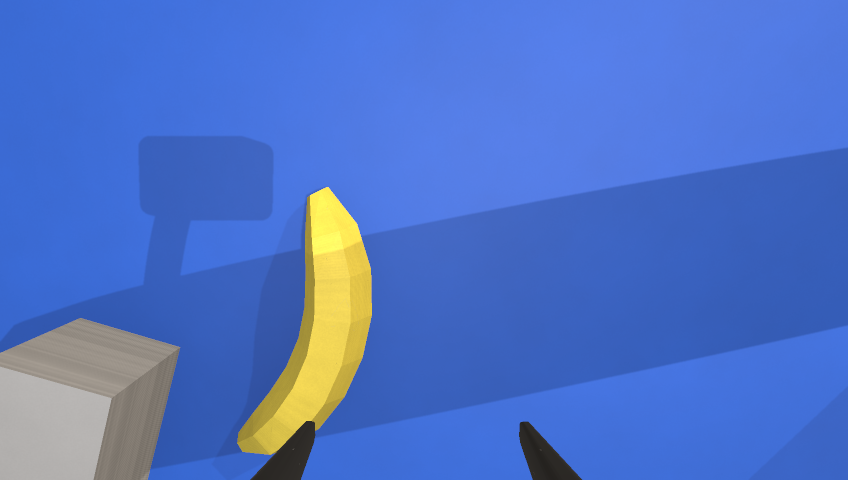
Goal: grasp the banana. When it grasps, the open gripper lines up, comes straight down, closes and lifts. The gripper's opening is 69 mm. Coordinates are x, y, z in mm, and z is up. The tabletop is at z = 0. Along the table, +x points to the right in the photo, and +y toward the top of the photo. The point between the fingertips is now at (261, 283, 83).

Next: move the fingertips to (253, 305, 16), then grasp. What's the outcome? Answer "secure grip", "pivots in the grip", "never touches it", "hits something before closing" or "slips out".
hits something before closing

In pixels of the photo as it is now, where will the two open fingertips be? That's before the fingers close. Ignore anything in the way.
(329, 303) and (471, 304)

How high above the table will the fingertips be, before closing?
16 mm
